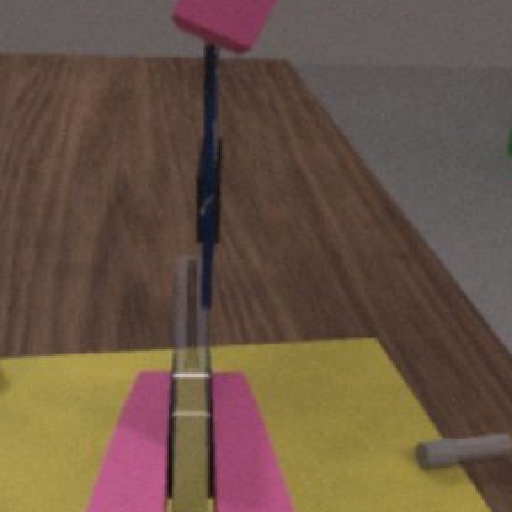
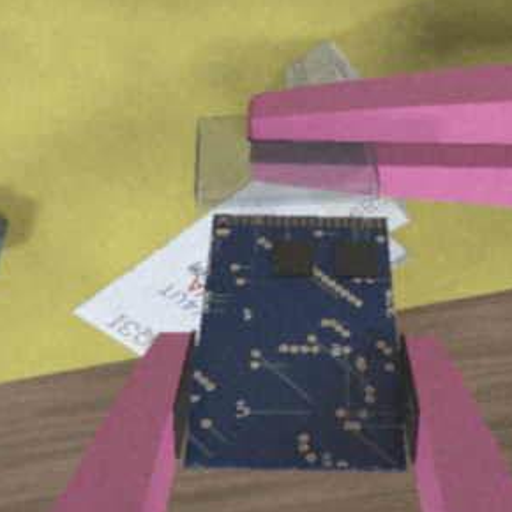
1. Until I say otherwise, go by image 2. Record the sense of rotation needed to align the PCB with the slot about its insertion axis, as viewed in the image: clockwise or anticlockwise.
anticlockwise
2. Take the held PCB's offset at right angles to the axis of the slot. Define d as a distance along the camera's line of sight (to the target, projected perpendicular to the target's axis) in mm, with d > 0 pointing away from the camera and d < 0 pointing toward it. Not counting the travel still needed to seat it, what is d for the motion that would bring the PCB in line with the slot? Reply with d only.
3
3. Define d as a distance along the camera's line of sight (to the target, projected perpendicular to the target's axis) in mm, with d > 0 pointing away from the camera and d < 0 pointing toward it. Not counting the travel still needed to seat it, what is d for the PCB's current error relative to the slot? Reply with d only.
-3
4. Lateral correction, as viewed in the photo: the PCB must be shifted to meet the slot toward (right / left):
Left
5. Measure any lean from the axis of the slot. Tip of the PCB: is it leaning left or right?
Right.
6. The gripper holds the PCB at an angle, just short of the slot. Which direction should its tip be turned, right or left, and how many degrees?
Left, 4 degrees
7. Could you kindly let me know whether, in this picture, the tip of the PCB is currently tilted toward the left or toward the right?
The tip is tilted toward the right.
